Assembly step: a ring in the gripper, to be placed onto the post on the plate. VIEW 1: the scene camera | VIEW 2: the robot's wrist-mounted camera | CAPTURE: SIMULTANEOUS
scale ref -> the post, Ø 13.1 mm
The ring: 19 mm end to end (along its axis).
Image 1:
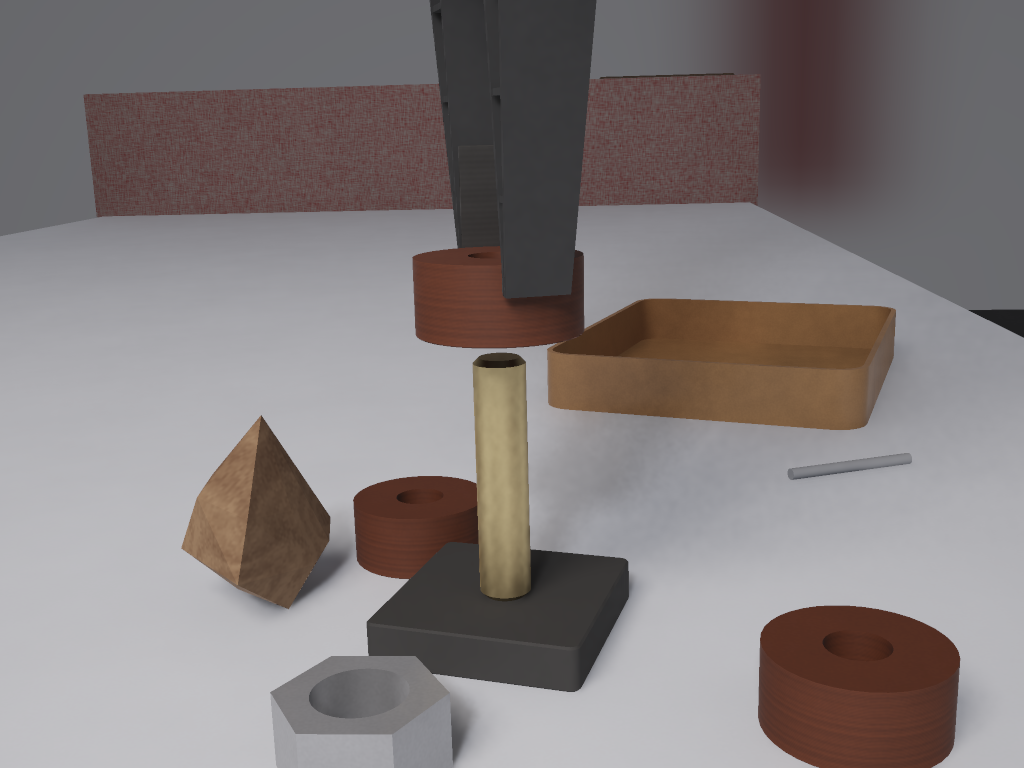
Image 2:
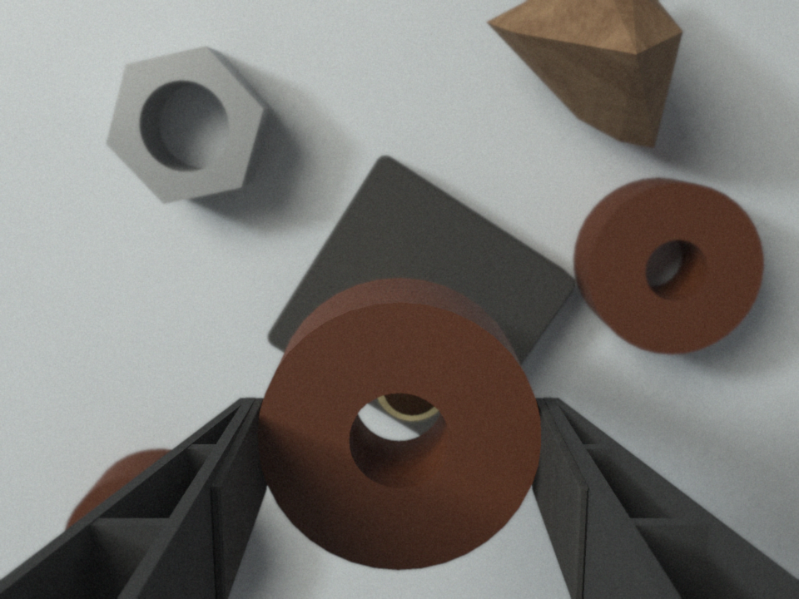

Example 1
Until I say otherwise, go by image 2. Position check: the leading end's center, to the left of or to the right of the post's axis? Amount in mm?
2.3 mm left
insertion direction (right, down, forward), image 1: [0.03, 0.97, 0.23]
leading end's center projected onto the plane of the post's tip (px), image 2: (399, 387)
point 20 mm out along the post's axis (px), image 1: (496, 275)
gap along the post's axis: 6.4 mm
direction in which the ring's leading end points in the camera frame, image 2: [0.00, -0.21, 0.98]
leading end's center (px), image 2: (399, 398)
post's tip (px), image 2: (412, 387)

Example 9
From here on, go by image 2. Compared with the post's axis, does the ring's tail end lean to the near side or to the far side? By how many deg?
0°
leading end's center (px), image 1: (500, 332)
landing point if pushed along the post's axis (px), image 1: (500, 358)
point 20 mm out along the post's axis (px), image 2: (414, 428)
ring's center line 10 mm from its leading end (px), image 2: (399, 420)
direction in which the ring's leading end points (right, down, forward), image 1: [0.02, 0.97, 0.22]
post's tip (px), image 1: (498, 356)
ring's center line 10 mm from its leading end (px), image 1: (498, 291)

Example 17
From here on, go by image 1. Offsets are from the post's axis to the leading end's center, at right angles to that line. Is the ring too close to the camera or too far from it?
Too close

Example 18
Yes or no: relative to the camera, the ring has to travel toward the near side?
No
